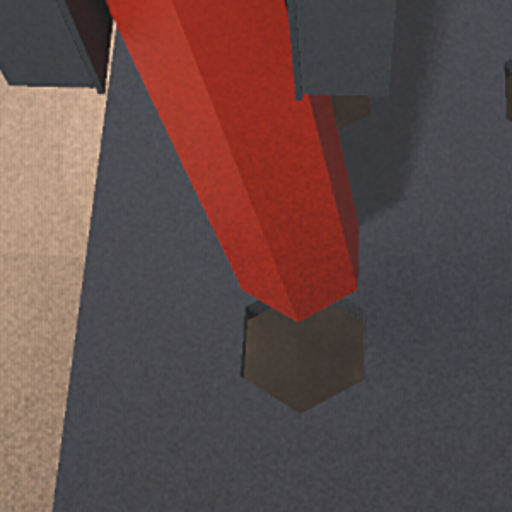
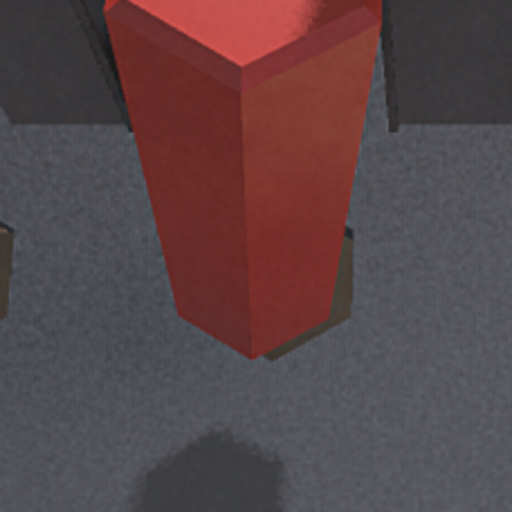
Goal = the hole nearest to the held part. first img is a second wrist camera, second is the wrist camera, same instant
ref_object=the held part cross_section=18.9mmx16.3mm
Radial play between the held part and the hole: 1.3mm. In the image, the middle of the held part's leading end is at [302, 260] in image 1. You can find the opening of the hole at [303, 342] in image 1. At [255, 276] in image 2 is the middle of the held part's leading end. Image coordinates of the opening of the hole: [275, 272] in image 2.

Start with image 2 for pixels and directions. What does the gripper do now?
Swing the held part's tail end 5.6 degrees left, pivoting on its tip. Shift the held part 5.4 mm up in the image. Then slide it straight in.
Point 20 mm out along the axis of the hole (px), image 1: [300, 301]
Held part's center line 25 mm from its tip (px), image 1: [278, 190]
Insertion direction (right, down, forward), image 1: [0.00, 0.50, 0.87]
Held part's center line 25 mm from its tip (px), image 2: [254, 222]
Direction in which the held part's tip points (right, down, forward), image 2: [-0.10, 0.34, 0.94]
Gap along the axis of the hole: 22.0 mm
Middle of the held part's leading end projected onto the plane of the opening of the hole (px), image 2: [273, 315]
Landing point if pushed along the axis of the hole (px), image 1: [305, 309]
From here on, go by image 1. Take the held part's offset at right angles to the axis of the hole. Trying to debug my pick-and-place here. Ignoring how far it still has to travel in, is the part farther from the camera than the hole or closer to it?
Farther
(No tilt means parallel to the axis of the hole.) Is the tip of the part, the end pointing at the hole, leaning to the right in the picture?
Yes
